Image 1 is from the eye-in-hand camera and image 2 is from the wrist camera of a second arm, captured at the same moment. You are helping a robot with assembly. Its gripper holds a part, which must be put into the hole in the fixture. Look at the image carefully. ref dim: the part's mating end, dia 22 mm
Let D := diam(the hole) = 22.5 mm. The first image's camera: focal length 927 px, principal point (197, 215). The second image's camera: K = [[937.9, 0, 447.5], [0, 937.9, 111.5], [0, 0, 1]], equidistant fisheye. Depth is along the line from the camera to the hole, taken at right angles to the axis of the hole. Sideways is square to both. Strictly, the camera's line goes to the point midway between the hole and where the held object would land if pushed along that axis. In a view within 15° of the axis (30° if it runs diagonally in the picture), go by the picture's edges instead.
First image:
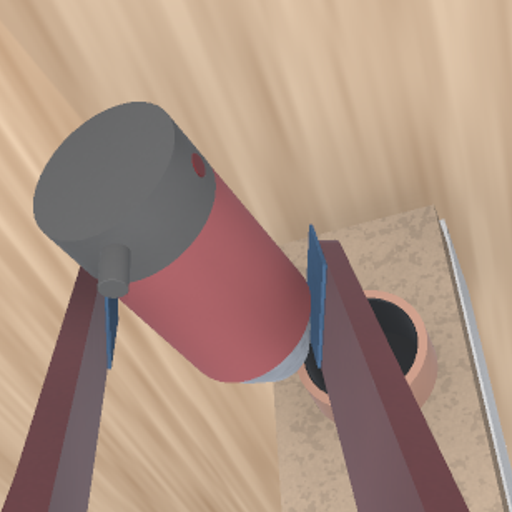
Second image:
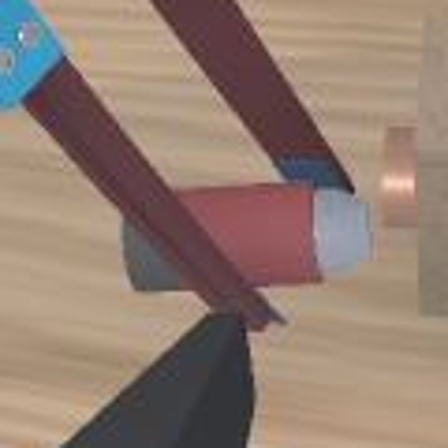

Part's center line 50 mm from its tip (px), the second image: (180, 239)
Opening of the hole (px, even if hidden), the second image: (386, 176)
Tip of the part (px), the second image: (369, 228)
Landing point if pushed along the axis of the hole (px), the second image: (381, 228)
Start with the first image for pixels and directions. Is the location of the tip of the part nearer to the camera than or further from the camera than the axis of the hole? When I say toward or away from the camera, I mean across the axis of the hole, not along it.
Further
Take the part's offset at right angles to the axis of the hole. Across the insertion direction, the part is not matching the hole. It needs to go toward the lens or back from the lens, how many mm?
Toward the lens, 6.8 mm.
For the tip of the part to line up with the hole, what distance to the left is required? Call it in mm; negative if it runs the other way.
-14.2
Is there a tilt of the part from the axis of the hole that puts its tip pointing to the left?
No
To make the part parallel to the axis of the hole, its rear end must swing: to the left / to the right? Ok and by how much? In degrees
Right, 7°
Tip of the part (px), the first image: (278, 350)
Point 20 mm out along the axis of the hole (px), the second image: (312, 173)
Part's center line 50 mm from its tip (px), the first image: (143, 211)
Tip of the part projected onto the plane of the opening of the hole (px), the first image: (284, 358)
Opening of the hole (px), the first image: (359, 347)
